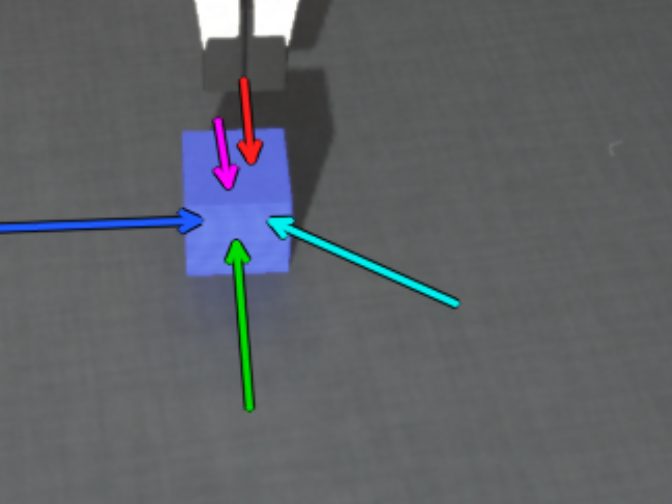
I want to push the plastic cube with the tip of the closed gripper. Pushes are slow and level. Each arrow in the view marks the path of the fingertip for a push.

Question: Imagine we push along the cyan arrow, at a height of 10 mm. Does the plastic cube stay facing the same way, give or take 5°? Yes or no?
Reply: No
